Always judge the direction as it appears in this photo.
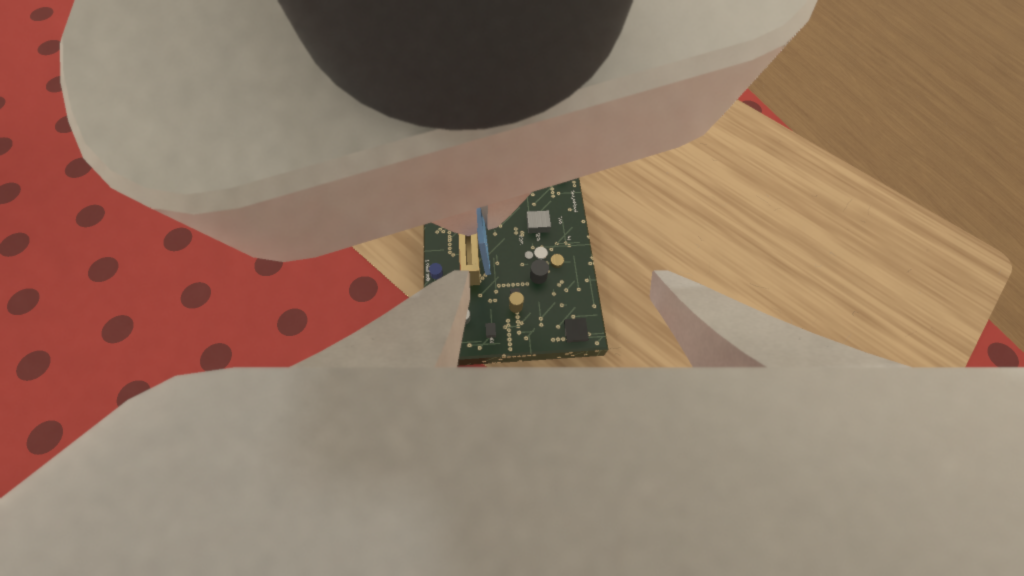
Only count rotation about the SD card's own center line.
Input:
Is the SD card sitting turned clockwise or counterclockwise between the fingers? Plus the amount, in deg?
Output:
11° clockwise
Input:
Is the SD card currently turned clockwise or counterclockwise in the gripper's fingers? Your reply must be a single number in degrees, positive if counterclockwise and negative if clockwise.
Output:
-11
